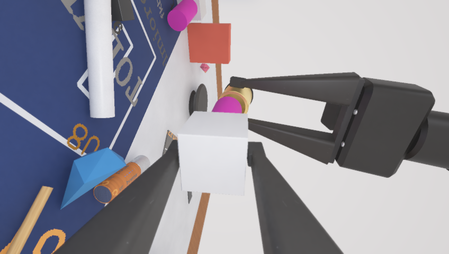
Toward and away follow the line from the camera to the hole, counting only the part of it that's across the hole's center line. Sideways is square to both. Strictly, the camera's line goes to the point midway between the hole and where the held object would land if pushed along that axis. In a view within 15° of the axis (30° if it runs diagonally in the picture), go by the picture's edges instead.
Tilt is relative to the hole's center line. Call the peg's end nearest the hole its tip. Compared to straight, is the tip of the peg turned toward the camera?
No
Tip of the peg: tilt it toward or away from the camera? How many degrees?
Toward, 5°
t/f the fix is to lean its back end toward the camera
false
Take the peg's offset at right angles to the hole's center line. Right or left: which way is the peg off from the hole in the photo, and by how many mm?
Left, 2.2 mm
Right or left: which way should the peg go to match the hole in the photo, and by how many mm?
Right, 2.2 mm
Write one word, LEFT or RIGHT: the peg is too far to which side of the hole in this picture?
LEFT
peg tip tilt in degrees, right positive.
-5
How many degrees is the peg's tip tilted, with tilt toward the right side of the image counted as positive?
-5°
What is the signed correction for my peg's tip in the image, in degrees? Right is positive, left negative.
5°
